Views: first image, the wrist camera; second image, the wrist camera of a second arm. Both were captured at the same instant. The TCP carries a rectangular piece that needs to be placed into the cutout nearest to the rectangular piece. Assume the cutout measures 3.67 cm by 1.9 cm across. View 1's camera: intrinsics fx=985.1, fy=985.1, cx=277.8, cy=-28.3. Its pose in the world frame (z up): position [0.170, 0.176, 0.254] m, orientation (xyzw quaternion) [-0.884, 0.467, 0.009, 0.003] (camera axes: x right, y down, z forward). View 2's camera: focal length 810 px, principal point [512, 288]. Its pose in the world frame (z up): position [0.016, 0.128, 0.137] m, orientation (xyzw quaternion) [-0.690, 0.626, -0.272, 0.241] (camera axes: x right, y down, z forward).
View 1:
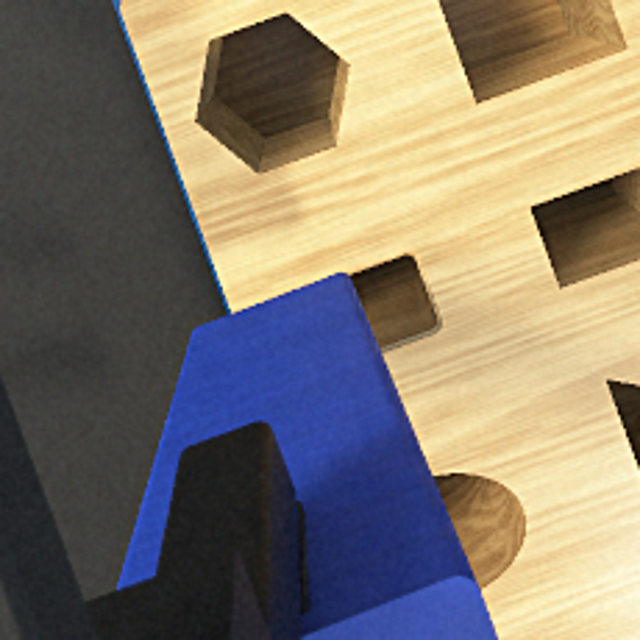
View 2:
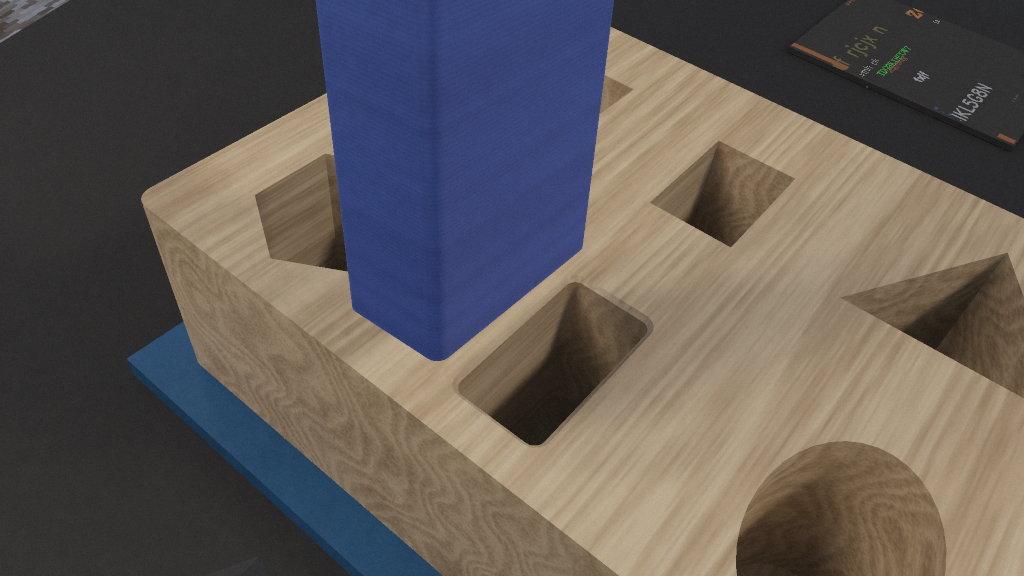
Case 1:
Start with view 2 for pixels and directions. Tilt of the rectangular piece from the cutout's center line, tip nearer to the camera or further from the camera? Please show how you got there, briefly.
Tip at [473, 273]
30 mm back along its center line: [475, 99]
If it were straight, that would be at [482, 113]
The difference has a component of 14.5 px further from the camera
At about 4.53 px/mm, that's 14.5 / 4.53 = 3.2 mm
Its tail end leans asin(3.2 / 30) = 6° that way, so its tip points nearer to the camera
Final answer: Nearer
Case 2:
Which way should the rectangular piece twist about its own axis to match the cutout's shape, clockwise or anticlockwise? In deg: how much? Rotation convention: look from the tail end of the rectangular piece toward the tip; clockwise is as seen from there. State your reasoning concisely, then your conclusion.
Across its tip, its midline runs from [430, 248] to [519, 299]
Matched to the cutout, that would run from [430, 248] to [519, 299]
So it's rolled about 0°
Final answer: 0°
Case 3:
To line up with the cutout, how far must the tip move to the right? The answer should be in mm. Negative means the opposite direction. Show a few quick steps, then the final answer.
Tip at [473, 273], cutout at [557, 353]
Gap along the axis ≈ 25.9 mm
Pushed straight in, it lands at [468, 372]
Its miss has a component of 86.2 px to the left
Scale that way ≈ 5.48 px/mm
Offset = 86.2 / 5.48 = 15.7 mm
Final answer: 15.7
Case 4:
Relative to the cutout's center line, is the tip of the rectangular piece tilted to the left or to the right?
Right
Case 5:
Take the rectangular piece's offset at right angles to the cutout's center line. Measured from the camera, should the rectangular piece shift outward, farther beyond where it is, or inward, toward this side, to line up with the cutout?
Outward
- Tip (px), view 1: [283, 341]
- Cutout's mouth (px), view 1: [355, 316]
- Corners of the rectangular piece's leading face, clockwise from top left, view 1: [188, 330], [347, 269], [378, 352], [218, 414]
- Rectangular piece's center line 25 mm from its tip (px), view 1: [285, 376]
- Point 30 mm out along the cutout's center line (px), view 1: [363, 367]
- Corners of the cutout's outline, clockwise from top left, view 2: [452, 385], [574, 275], [653, 324], [536, 447]
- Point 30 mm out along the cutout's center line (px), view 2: [578, 237]
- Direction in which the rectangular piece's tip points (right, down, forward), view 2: [-0.04, 0.75, 0.66]
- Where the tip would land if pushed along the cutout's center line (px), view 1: [285, 300]
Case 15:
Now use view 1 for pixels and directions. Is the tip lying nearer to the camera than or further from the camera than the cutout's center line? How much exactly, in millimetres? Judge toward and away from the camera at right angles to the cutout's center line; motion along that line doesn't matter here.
4.9 mm nearer
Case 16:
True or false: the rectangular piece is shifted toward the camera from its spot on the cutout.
True
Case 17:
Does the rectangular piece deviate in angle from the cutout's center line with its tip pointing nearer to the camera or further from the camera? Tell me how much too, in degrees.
6° further
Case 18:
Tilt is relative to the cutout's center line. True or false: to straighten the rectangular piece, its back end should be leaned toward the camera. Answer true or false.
false
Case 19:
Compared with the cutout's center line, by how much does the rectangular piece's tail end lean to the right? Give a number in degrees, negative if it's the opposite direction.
2
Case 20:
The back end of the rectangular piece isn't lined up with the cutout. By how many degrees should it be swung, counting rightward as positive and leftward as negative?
-2°
